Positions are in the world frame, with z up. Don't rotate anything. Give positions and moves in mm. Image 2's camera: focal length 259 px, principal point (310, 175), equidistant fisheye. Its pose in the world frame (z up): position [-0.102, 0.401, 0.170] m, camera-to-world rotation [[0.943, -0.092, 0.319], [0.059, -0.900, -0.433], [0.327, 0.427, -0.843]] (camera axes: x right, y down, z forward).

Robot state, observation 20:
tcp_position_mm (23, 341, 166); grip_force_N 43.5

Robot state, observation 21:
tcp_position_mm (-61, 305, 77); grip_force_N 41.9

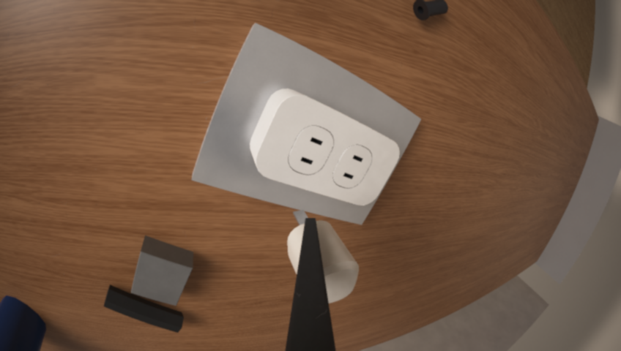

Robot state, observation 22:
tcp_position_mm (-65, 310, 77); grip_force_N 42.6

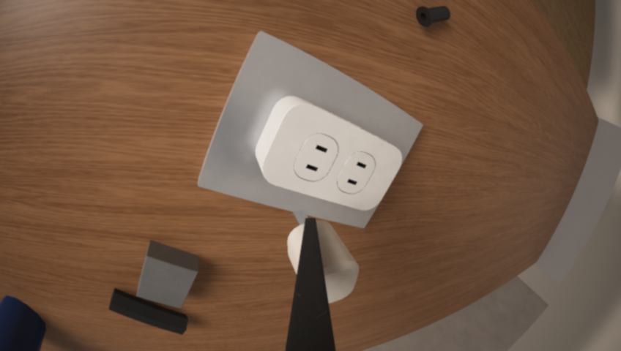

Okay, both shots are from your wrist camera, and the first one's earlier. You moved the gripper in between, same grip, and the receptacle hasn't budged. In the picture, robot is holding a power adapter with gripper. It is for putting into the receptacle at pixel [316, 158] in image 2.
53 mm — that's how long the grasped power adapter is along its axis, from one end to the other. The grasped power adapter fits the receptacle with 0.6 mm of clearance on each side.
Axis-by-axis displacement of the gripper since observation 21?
(-4, 5, 0)
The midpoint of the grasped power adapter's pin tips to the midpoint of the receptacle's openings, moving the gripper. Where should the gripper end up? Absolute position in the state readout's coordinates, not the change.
(-52, 344, 66)
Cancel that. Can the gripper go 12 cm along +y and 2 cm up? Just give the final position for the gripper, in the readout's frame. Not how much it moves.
(-65, 430, 97)
